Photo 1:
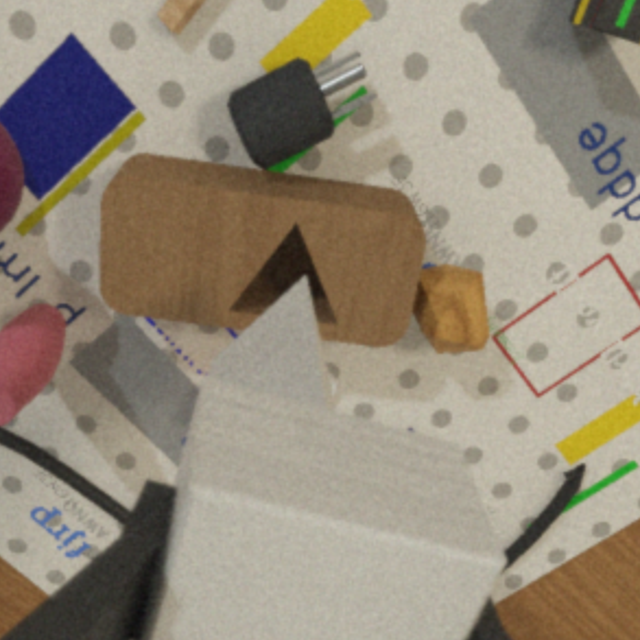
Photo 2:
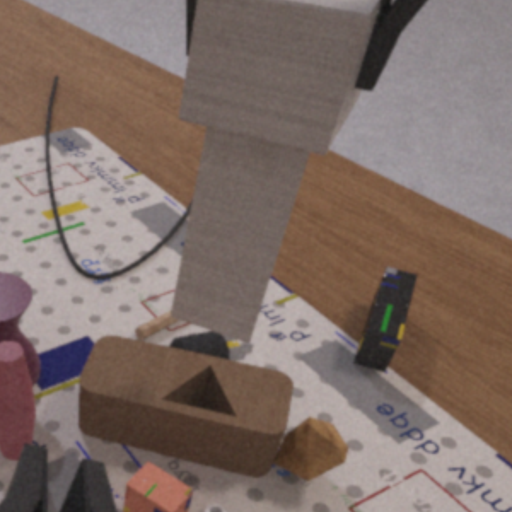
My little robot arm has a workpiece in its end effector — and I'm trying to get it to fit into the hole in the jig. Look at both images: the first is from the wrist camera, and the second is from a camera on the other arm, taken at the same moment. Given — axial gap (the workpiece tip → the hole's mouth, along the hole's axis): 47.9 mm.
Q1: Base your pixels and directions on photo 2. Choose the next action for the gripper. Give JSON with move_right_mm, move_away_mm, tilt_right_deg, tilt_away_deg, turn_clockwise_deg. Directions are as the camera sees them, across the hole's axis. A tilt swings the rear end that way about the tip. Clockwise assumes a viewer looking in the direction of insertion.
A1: {"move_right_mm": 1.1, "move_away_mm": 0.1, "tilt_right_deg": -2, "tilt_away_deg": -1, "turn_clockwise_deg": -9}
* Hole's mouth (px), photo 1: (287, 287)
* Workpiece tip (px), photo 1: (283, 344)
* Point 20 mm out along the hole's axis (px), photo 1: (287, 309)
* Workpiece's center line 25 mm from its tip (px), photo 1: (285, 381)
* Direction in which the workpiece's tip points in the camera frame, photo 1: [-0.04, -0.51, 0.86]
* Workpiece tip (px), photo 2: (217, 316)
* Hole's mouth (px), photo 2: (202, 393)
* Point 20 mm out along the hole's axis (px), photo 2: (209, 363)
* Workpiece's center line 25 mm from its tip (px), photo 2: (229, 269)
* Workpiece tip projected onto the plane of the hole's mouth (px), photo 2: (200, 392)
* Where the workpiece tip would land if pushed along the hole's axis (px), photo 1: (284, 287)
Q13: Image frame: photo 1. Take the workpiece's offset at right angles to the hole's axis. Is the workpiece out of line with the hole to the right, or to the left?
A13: left
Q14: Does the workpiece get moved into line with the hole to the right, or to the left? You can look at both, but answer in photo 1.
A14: right
